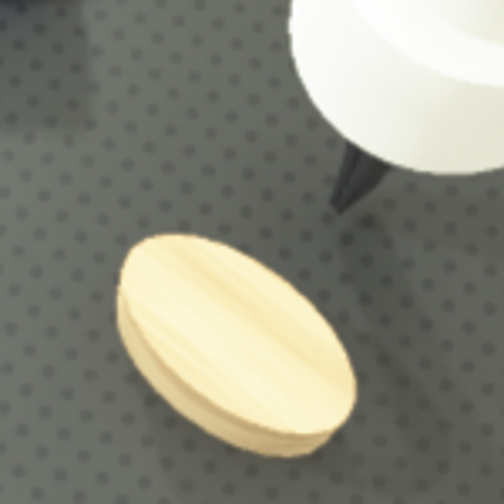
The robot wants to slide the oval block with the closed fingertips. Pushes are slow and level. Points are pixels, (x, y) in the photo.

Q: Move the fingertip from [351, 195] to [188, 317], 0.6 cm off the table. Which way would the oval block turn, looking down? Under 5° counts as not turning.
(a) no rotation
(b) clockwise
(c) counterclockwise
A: c
